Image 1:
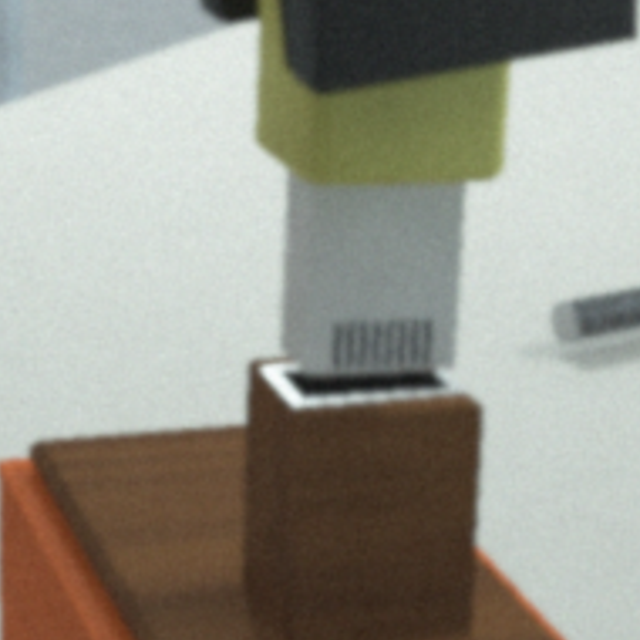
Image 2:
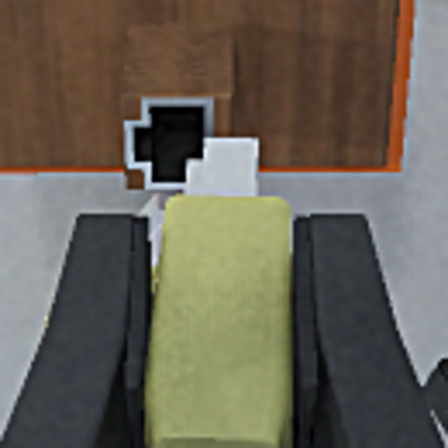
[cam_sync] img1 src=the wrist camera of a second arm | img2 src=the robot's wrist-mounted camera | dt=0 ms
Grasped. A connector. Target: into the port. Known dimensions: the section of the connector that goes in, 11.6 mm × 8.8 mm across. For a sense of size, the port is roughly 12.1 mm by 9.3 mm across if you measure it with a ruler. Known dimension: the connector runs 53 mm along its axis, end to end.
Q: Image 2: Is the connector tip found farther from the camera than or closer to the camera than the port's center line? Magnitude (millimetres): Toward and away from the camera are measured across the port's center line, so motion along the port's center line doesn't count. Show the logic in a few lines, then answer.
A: Image 2: tip at (231, 175), port at (177, 144)
Image 1: tip at (366, 360), port at (363, 380)
Let g be the gap along the axis, d the offset away from image 2's camera, and s the offset to the right in image 2
s ≈ 6.9 mm
In image 2 it looks 3.7 mm out along the axis: 0.56 g + 0.83 d - 0.03 s = 3.7
In image 1 it looks 1.5 mm out along the axis: 0.94 g - 0.1 d - 0.31 s = 1.5
Solving: g = 4.1 mm, d = 2.0 mm
So: 2.0 mm farther
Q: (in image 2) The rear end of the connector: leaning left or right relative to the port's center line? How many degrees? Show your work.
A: Tip at (231, 175)
30 mm back along its center line: (223, 328)
If it were straight, that would be at (232, 333)
The difference has a component of 9.6 px left
At about 9.15 px/mm, that's 9.6 / 9.15 = 1.0 mm
Its rear end leans asin(1.0 / 30) = 2° that way, so its tip points right
So: 2° left
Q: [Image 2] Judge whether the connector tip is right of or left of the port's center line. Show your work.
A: Tip at (231, 175), port at (177, 144)
Gap along the axis ≈ 4.0 mm
Pushed straight in, it lands at (231, 158)
Its miss has a component of 53.5 px right
Scale that way ≈ 7.75 px/mm
Offset = 53.5 / 7.75 = 6.9 mm
So: Right
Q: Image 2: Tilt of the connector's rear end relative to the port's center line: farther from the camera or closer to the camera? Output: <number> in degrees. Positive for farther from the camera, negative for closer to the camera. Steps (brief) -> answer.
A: Tip at (231, 175)
30 mm back along its center line: (223, 328)
If it were straight, that would be at (232, 333)
The difference has a component of 4.8 px closer to the camera
At about 6.82 px/mm, that's 4.8 / 6.82 = 0.7 mm
Its rear end leans asin(0.7 / 30) = 1° that way, so its tip points farther from the camera
So: -1
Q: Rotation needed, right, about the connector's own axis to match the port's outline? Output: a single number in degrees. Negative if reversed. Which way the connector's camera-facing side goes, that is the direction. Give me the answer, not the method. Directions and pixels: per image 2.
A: 0
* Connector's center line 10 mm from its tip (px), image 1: (373, 230)
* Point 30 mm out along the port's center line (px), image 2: (170, 294)
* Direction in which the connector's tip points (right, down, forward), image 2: [0.03, -0.58, 0.81]
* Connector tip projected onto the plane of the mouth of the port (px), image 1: (364, 411)
